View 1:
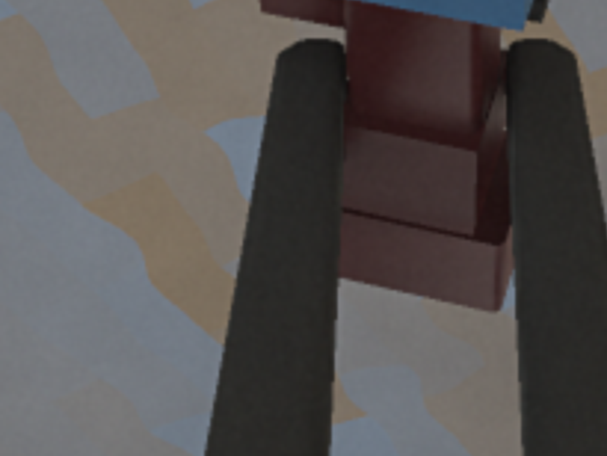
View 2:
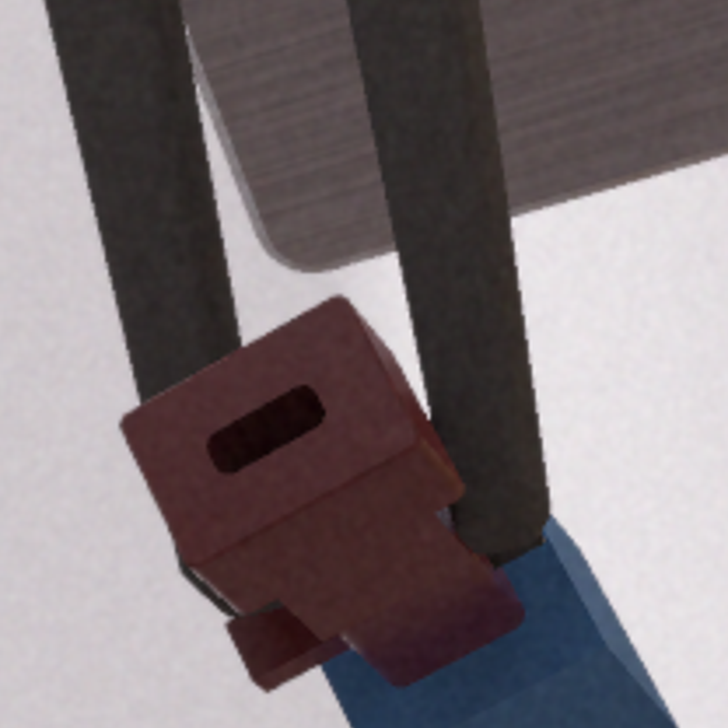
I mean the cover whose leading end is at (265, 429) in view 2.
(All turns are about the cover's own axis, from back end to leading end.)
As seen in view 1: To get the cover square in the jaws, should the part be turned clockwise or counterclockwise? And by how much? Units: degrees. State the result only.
15° counterclockwise
